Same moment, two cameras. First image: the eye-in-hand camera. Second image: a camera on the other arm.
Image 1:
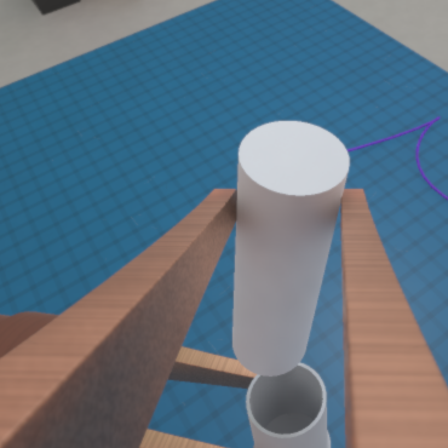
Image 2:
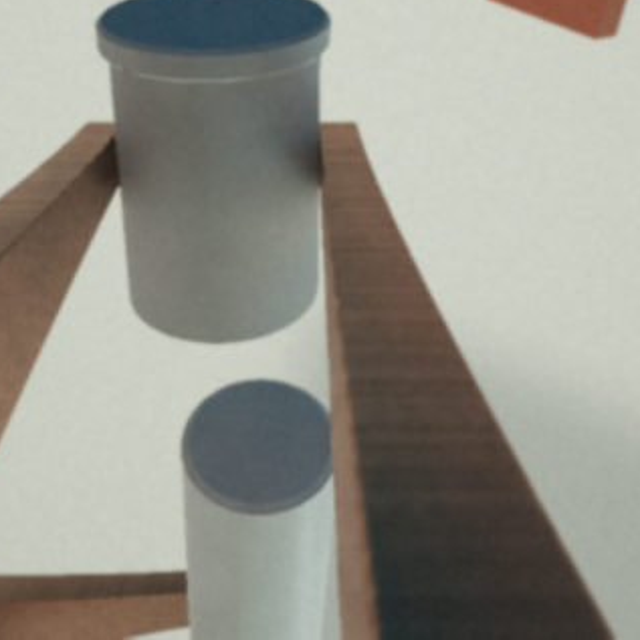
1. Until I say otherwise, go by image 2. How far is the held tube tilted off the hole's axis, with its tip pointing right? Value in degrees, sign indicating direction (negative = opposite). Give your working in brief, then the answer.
Tip at (260, 438)
50 mm back along its center line: (256, 591)
If it were straight, that would be at (264, 631)
The difference has a component of 6.5 px left
At about 4.89 px/mm, that's 6.5 / 4.89 = 1.3 mm
Its tail end leans asin(1.3 / 50) = 1° that way, so its tip points right
Final answer: 1
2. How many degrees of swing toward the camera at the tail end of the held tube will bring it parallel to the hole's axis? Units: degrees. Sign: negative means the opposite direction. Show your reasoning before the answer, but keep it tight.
Tip at (260, 438)
50 mm back along its center line: (256, 591)
If it were straight, that would be at (264, 631)
The difference has a component of 38.3 px away from the camera
At about 4.49 px/mm, that's 38.3 / 4.49 = 8.5 mm
Its tail end leans asin(8.5 / 50) = 10° that way, so its tip points toward the camera
Final answer: 10
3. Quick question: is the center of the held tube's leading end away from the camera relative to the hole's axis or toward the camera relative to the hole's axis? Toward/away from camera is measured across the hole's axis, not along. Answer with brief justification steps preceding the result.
Image 2: tip at (260, 438), hole at (224, 284)
Image 1: tip at (269, 341), hole at (286, 397)
Let g be the gap along the axis, d the offset away from image 2's camera, and s the offset to the right in image 2
s ≈ 5.5 mm
In image 2 it looks 27.4 mm out along the axis: 0.83 g - 0.56 d + 0.01 s = 27.4
In image 1 it looks -3.7 mm across the axis (right is positive): 0.88 d + 0.47 s = -3.7
Solving: g = 28.1 mm, d = -7.1 mm
Final answer: toward
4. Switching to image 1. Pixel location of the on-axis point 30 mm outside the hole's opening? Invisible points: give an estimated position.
(281, 356)
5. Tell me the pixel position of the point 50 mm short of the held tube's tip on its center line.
(280, 263)
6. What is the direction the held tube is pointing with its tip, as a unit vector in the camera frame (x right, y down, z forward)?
[-0.13, 0.71, 0.69]
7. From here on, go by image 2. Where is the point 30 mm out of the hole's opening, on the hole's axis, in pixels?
(229, 419)
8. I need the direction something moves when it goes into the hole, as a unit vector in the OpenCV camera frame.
[0.00, -0.93, -0.37]
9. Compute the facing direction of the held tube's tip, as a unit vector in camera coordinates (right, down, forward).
[0.04, -0.85, -0.52]
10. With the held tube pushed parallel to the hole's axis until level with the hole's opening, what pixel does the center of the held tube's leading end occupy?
(257, 307)
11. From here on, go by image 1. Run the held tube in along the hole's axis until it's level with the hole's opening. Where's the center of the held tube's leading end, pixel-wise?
(275, 380)
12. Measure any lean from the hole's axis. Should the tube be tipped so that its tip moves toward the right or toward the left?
Its tip should move toward the right.
